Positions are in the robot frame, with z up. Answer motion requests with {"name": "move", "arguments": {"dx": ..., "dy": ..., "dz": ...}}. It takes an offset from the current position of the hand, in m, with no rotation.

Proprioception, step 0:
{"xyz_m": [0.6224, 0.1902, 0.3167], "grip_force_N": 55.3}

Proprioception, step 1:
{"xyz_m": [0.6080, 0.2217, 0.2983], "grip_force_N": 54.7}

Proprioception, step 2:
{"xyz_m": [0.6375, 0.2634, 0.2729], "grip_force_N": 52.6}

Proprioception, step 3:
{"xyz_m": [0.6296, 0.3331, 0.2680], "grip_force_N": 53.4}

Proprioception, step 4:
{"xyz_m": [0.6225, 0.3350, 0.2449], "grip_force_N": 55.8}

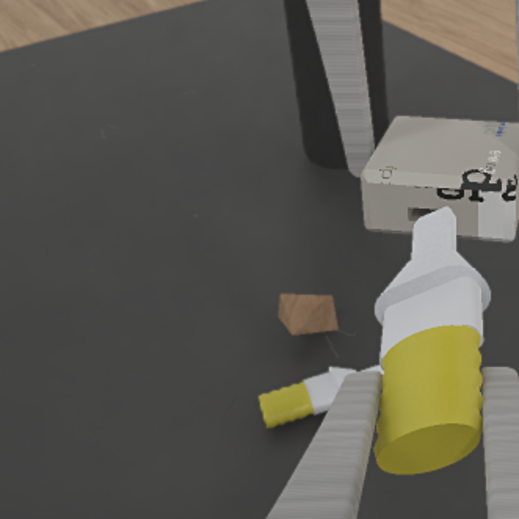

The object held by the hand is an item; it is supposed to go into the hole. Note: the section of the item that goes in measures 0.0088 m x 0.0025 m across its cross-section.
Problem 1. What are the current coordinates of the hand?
[0.6225, 0.3350, 0.2449]
